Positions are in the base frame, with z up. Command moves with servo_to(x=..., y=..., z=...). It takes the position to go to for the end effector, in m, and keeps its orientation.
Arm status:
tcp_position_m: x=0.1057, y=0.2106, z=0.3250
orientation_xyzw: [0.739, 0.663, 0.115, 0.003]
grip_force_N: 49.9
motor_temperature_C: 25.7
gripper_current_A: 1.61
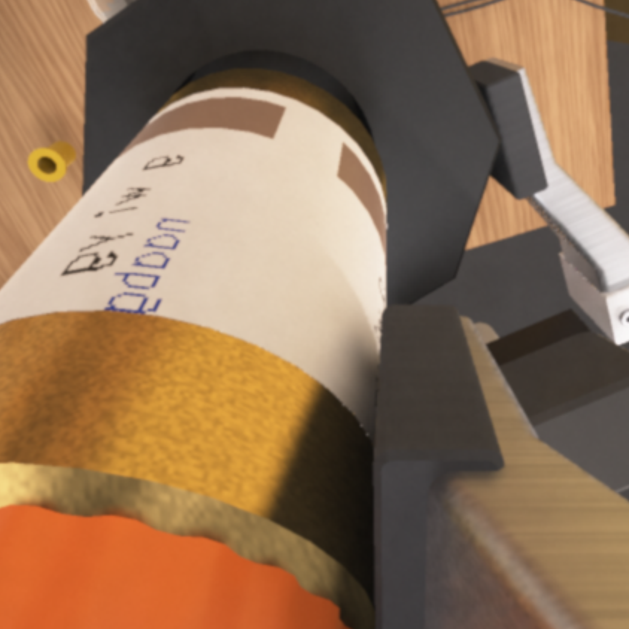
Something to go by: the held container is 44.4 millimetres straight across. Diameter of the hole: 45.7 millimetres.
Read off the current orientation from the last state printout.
[0.739, 0.663, 0.115, 0.003]

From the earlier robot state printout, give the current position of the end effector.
x=0.1057, y=0.2106, z=0.3250
